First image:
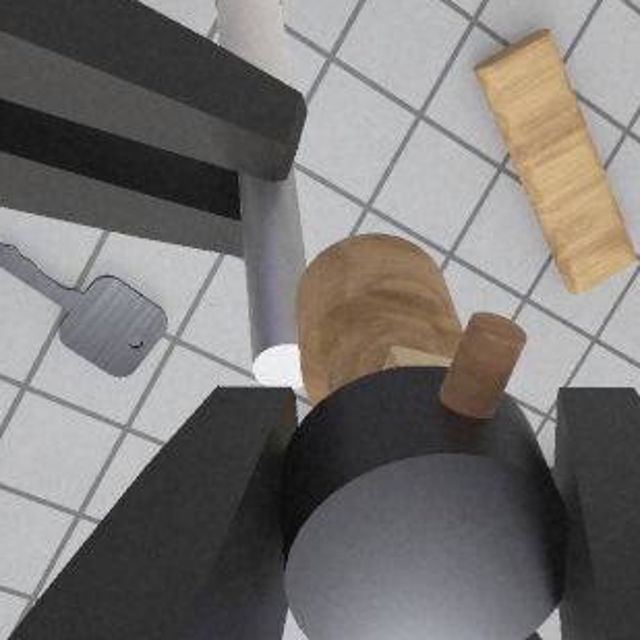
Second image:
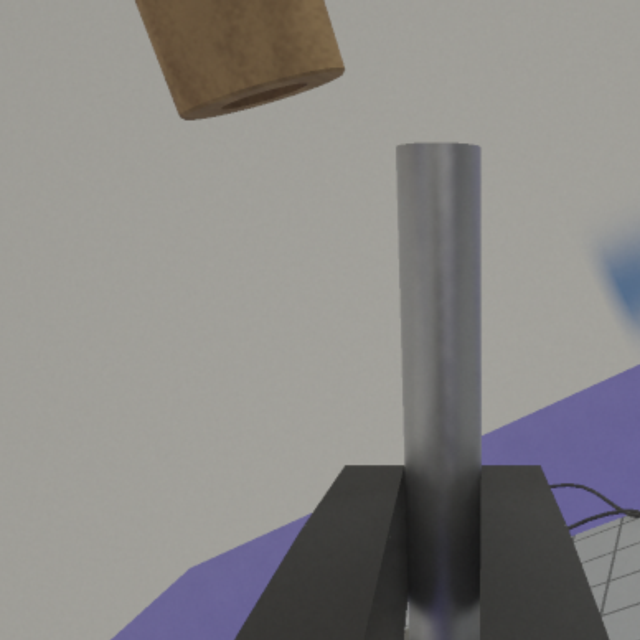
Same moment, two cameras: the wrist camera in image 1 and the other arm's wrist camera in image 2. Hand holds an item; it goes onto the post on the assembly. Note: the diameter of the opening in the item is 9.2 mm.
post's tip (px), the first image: [286, 367]
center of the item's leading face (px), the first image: [371, 302]
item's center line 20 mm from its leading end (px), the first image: [392, 395]
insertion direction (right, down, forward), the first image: [-0.18, -0.76, 0.63]
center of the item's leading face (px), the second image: [264, 96]
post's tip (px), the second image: [438, 147]
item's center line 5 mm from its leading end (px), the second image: [246, 43]
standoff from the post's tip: 5.3 mm
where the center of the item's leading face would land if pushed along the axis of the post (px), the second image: [268, 151]
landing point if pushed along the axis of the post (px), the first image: [366, 271]
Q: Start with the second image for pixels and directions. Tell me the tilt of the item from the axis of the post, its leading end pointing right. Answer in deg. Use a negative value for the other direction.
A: 16.3
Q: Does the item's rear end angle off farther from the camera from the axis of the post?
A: no
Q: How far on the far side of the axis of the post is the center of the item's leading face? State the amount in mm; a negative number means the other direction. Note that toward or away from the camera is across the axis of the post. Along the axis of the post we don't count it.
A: 7.0
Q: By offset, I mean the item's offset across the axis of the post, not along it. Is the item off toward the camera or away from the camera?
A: away from the camera
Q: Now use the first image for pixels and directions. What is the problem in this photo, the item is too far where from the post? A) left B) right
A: B
